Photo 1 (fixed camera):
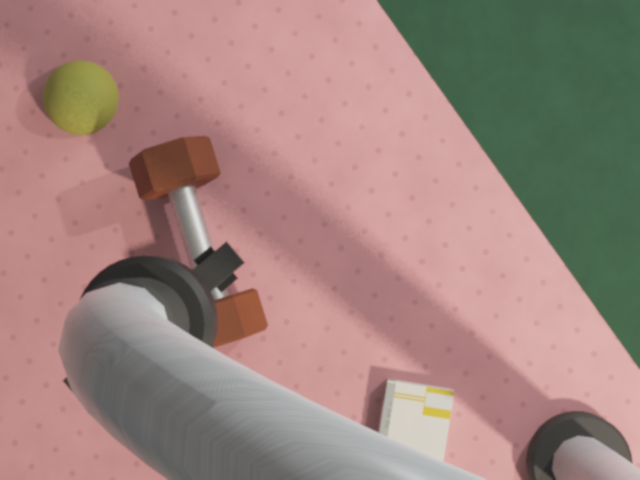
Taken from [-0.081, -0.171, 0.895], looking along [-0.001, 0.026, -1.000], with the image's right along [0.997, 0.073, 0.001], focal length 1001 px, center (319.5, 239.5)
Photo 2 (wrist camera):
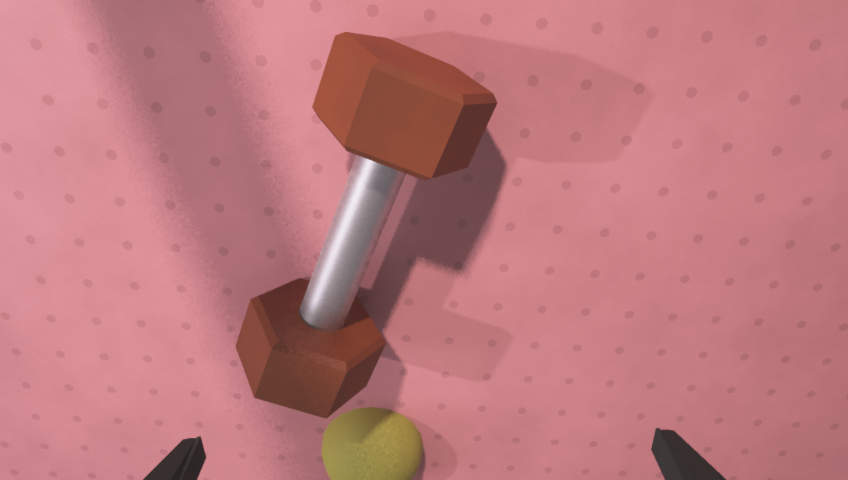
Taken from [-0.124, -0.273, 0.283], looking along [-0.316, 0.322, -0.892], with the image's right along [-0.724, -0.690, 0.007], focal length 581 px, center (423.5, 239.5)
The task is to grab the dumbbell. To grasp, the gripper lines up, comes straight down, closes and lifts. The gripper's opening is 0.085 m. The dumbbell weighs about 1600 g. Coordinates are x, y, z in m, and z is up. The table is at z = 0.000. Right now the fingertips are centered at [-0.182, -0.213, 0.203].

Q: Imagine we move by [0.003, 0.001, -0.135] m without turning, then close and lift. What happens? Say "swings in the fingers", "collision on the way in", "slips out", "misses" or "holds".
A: misses

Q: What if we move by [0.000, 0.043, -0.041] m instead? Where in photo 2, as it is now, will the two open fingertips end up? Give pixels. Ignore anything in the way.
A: [165, 414] and [472, 408]
